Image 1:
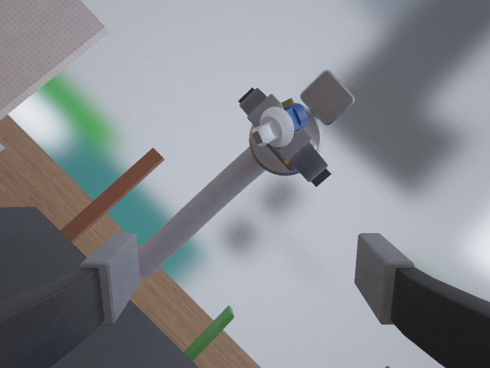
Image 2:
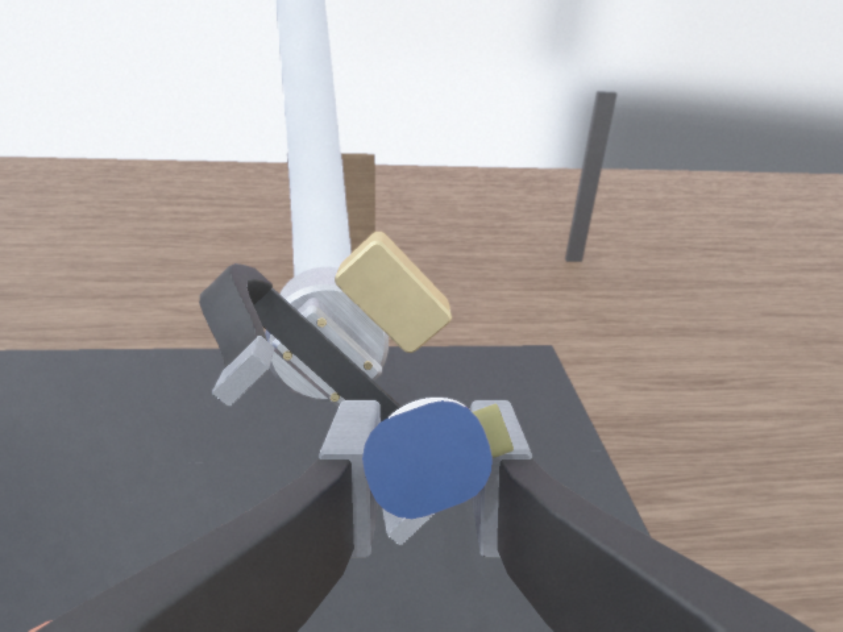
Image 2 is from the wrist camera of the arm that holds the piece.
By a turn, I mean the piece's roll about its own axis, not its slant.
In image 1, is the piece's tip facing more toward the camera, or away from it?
Toward

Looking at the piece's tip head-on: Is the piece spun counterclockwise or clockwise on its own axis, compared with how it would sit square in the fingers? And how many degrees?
Clockwise, 19.6°

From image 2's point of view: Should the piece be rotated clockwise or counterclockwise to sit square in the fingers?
Clockwise

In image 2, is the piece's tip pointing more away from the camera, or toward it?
Away
